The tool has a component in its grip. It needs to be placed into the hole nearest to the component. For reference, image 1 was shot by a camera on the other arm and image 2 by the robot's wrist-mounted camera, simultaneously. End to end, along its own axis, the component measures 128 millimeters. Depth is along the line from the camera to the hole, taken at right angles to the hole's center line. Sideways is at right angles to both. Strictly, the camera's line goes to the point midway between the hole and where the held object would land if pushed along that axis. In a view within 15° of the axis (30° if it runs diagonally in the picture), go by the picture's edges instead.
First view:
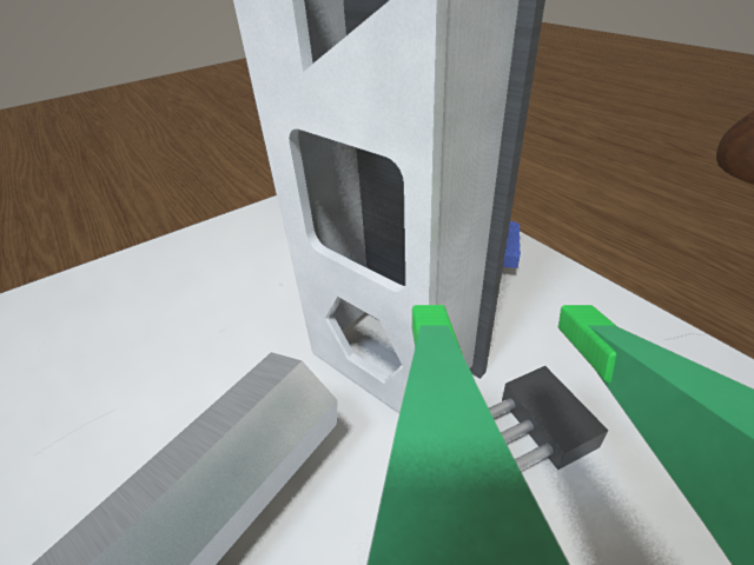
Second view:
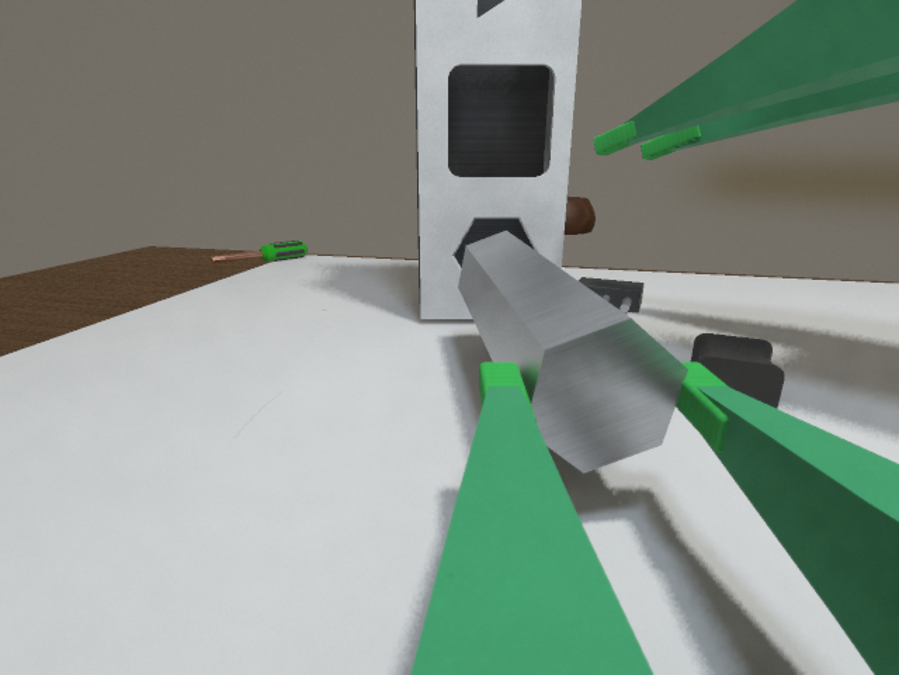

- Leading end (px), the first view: [304, 388]
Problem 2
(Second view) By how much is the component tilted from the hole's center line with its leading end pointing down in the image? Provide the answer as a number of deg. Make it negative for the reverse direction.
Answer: 0
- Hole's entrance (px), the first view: [361, 341]
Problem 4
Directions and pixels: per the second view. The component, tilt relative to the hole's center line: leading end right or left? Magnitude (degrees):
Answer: 5 deg left
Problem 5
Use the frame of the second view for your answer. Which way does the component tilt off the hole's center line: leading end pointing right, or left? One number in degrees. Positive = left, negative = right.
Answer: 5
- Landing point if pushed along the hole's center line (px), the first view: [358, 341]
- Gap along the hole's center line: 31 mm
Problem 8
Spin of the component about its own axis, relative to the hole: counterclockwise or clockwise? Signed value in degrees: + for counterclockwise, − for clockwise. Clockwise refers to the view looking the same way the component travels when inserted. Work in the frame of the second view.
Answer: 20
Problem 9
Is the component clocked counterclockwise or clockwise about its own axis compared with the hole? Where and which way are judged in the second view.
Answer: Counterclockwise
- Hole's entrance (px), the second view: [495, 256]
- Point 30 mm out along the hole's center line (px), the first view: [309, 386]
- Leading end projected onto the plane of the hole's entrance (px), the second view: [491, 259]
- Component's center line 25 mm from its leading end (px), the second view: [508, 285]
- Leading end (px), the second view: [497, 272]
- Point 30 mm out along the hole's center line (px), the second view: [502, 268]
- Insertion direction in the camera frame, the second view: [0.00, -0.33, 0.94]
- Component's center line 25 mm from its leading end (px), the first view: [256, 436]
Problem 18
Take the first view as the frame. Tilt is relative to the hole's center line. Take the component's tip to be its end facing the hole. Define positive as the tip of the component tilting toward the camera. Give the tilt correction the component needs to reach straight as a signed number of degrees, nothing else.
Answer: 3
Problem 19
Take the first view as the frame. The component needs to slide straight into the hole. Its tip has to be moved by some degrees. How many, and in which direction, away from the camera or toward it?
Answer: 3 degrees, toward the camera.
